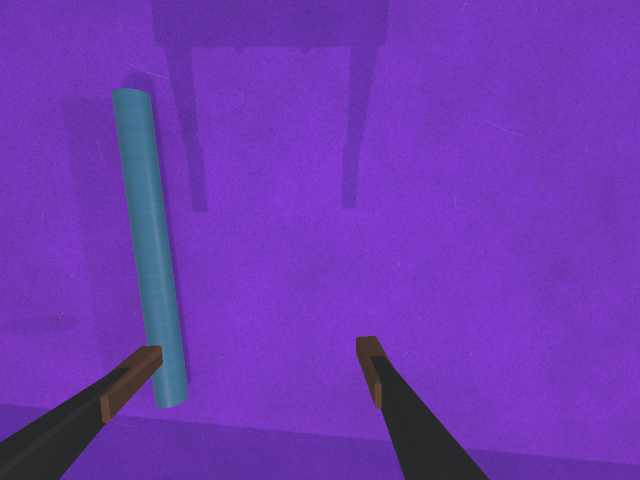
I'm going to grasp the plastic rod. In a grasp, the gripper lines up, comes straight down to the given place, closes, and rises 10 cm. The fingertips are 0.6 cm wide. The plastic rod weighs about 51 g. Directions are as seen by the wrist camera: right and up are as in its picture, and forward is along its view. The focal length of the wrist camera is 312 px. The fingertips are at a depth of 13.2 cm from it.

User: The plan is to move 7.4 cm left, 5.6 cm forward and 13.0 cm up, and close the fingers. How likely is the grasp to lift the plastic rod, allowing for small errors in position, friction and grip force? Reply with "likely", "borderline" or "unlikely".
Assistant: likely

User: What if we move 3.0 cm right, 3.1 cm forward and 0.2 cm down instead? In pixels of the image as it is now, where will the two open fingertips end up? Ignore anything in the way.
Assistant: (250, 336) and (405, 329)

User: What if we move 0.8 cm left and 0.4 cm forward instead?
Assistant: (148, 351) and (336, 343)

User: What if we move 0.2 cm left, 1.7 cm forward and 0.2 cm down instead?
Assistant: (176, 345) and (347, 337)

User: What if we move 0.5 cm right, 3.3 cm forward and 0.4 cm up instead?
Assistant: (204, 324) and (359, 317)

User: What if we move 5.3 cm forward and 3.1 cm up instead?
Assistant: (208, 268) and (345, 263)

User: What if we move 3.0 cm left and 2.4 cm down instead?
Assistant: (90, 411) and (285, 401)

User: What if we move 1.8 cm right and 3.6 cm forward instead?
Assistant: (231, 329) and (382, 323)
